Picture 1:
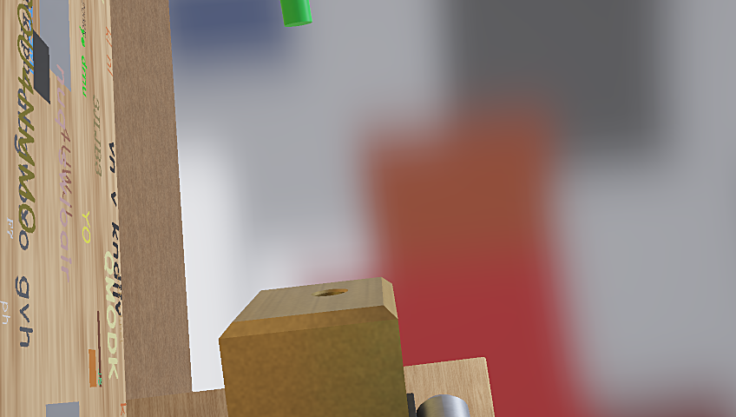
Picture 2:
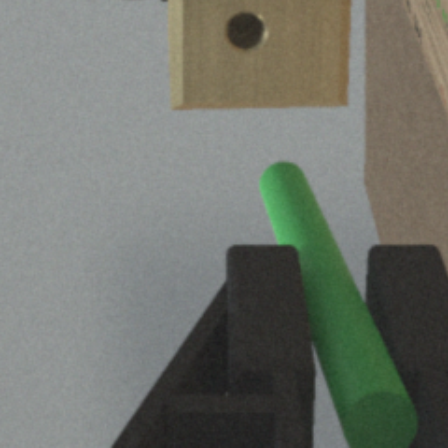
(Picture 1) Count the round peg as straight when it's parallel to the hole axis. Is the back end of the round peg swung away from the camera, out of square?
No
